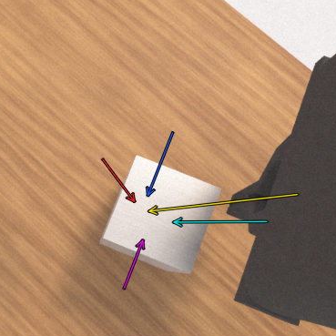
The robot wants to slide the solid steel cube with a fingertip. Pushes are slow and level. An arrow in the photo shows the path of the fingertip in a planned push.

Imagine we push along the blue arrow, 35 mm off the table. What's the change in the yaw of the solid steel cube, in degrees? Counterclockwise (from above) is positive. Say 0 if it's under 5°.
9

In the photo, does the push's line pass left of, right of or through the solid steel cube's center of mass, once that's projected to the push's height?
Left of it

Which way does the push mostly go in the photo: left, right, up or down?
down

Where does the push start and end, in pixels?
From (172, 132) to (147, 195)
